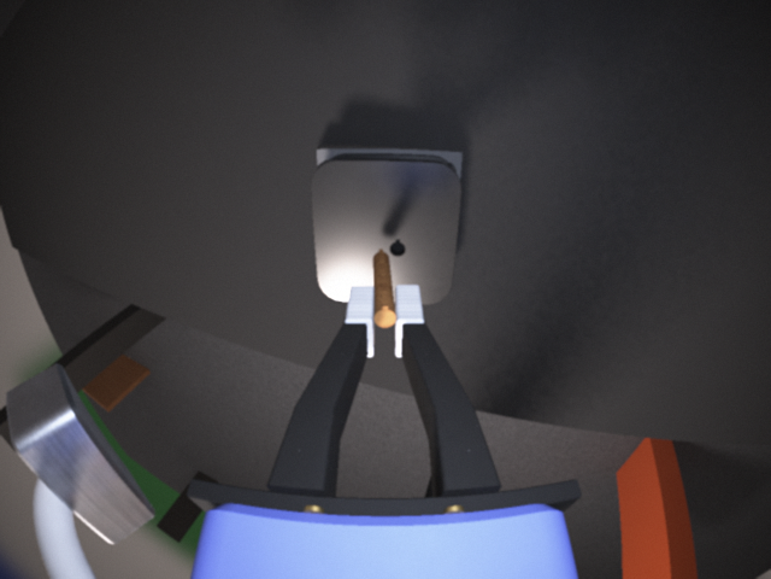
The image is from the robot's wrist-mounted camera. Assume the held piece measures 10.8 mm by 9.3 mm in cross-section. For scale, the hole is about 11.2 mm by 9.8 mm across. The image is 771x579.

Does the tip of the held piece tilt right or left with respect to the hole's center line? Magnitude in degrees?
6° left
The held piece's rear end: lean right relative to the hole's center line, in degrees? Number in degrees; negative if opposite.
6
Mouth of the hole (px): (397,249)
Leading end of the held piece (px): (381,259)
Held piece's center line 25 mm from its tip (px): (382,280)
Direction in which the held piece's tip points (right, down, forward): [-0.04, -0.50, 0.86]
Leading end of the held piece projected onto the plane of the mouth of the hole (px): (383,248)
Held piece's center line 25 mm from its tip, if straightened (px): (377,280)
